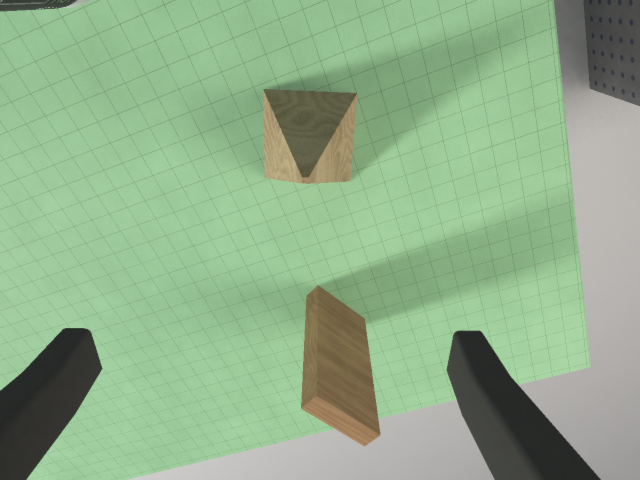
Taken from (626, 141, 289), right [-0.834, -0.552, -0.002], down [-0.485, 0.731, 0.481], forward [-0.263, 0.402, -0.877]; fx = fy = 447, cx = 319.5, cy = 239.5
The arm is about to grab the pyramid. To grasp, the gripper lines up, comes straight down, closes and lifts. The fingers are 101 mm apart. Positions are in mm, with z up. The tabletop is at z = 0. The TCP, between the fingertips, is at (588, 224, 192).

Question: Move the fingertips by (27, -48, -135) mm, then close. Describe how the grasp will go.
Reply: The fingers miss it, and close on air.
